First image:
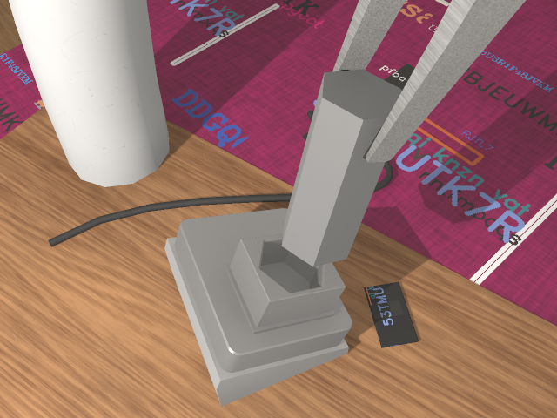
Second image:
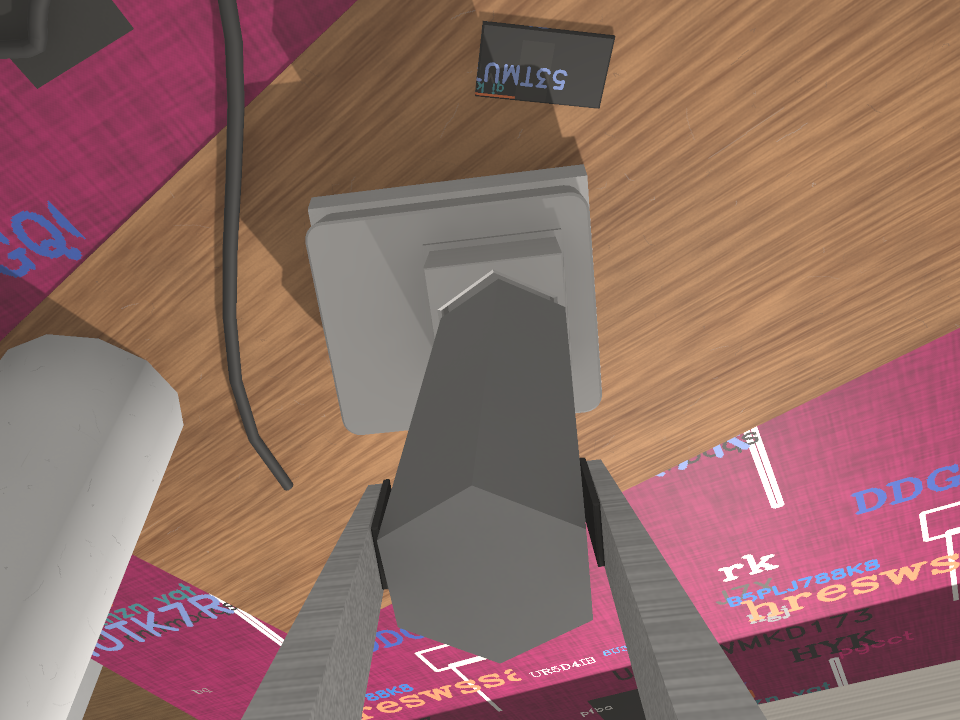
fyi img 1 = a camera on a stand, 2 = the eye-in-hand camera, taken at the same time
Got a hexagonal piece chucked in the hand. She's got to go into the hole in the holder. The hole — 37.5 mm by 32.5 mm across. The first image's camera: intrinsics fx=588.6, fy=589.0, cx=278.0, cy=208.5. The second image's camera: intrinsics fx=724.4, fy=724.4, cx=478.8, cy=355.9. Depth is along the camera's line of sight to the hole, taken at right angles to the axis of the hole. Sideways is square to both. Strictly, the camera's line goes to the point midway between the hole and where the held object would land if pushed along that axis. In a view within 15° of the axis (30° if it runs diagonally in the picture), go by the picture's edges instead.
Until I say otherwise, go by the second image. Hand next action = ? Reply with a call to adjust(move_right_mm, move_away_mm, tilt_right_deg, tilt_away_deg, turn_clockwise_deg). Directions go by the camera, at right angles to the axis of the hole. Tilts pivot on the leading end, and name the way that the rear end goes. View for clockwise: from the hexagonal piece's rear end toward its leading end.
adjust(-1.4, 4.5, 3, -6, 0)
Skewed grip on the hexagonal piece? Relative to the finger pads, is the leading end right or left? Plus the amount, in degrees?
5° right
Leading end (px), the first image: (315, 238)
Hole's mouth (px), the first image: (293, 262)
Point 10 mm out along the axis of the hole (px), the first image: (299, 250)
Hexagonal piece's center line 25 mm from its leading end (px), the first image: (327, 202)
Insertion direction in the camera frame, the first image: [-0.29, 0.67, 0.68]
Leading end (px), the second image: (506, 344)
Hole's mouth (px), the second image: (500, 335)
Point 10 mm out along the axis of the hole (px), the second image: (501, 347)
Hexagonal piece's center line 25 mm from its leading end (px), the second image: (502, 392)
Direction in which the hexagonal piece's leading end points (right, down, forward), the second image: [0.07, -0.45, 0.89]
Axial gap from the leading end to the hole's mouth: 20.4 mm
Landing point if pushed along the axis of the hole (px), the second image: (505, 321)
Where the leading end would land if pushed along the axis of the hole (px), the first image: (301, 264)
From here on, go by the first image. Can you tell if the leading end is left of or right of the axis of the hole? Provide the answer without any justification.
Right
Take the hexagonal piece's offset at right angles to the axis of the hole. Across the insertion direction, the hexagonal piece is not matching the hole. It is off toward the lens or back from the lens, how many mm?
Back from the lens, 1.9 mm.
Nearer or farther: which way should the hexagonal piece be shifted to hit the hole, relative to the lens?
Nearer
